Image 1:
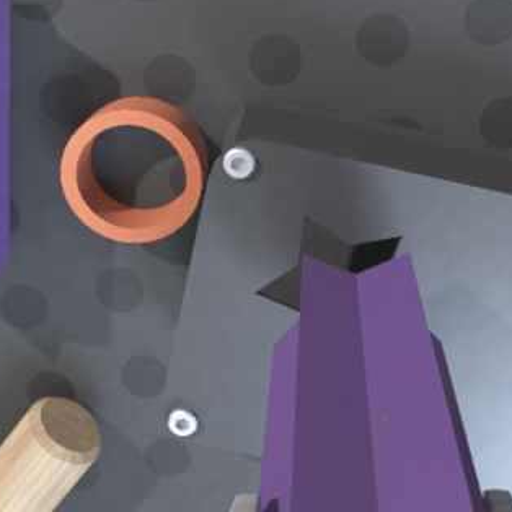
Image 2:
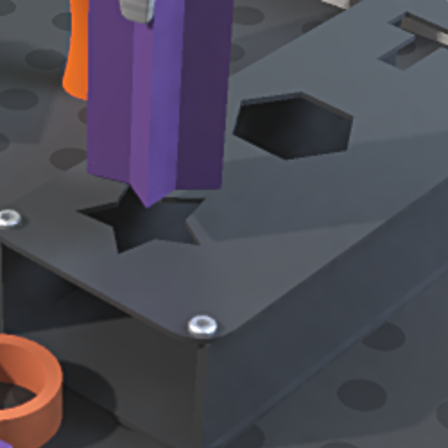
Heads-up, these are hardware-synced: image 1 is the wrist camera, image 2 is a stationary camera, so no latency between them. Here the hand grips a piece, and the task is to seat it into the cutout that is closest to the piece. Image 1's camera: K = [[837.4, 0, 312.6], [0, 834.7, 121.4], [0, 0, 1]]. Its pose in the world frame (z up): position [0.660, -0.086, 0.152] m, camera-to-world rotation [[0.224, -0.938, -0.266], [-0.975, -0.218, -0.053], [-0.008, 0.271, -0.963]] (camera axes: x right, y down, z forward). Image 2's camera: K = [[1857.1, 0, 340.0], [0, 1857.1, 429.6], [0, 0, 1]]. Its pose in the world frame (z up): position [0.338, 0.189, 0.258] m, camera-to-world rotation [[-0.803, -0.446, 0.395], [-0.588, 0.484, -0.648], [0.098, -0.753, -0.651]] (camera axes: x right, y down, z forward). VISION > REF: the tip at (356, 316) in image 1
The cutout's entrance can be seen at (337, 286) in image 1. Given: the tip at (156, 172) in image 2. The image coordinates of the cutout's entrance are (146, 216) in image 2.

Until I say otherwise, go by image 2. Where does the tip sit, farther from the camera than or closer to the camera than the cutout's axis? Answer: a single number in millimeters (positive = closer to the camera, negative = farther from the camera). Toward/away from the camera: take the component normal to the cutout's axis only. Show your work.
Image 2: tip at (156, 172), cutout at (146, 216)
Image 1: tip at (356, 316), cutout at (337, 286)
Let g be the gap along the axis, d the offset away from image 2's camera, and s the offset to the right in image 2
s ≈ 2.2 mm
In image 2 it looks 10.9 mm out along the axis: 0.82 g + 0.57 d = 10.9
In image 1 it looks 3.5 mm across the axis (right is positive): 0.92 d + 0.4 s = 3.5
Solving: g = 11.3 mm, d = 2.8 mm
So: -2.8
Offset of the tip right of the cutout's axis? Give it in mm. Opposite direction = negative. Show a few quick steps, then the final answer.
Tip at (156, 172), cutout at (146, 216)
Gap along the axis ≈ 11.3 mm
Pushed straight in, it lands at (155, 210)
Its miss has a component of 8.7 px right
Scale that way ≈ 4.03 px/mm
Offset = 8.7 / 4.03 = 2.2 mm
So: 2.2
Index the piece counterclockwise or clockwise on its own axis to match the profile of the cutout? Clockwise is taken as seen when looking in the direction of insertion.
clockwise
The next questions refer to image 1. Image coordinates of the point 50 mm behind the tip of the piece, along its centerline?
(371, 493)
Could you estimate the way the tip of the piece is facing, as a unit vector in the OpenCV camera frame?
[0.01, -0.27, 0.96]
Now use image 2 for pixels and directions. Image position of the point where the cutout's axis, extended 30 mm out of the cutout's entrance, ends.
(150, 112)
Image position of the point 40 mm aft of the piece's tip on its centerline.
(162, 27)
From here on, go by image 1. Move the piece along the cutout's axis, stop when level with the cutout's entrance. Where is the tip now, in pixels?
(354, 289)
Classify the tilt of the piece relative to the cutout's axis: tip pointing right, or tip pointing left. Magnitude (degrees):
0°
